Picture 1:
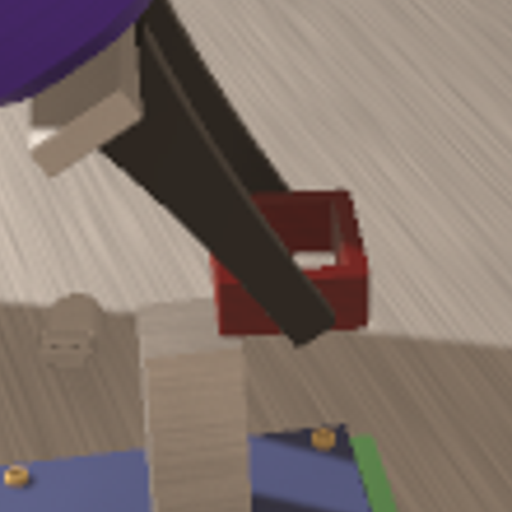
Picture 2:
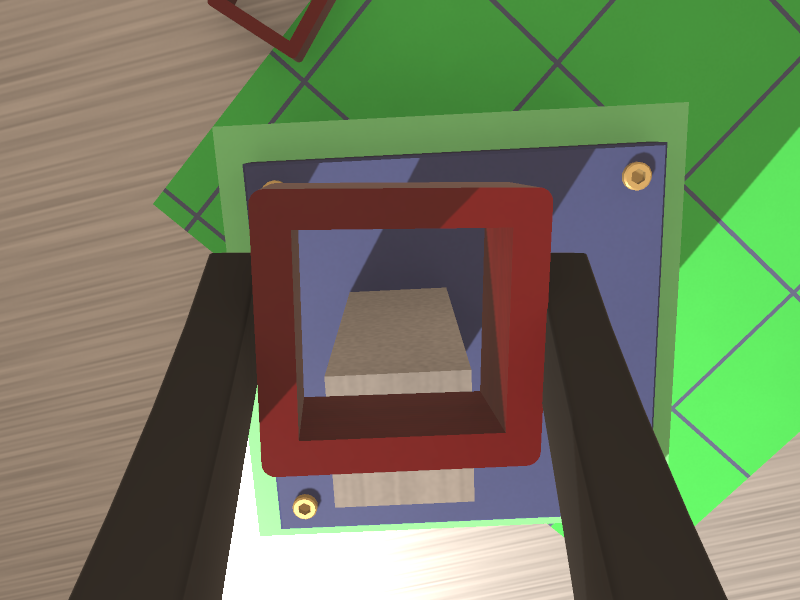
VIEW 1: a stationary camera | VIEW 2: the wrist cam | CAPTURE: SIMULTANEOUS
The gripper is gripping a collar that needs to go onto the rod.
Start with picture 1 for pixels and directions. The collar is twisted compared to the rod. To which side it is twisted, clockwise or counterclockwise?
Clockwise
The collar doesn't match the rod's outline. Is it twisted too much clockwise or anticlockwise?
clockwise
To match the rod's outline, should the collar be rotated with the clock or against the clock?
against
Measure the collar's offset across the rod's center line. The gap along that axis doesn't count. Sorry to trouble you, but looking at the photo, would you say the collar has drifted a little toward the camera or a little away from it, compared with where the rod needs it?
away
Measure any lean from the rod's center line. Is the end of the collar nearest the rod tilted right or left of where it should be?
left
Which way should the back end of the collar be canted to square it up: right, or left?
It should be canted left.
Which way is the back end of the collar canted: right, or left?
It's canted right.
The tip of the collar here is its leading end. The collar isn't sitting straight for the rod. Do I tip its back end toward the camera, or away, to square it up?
Away
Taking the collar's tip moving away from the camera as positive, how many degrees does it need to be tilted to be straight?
-5.3°
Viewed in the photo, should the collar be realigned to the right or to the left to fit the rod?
Left
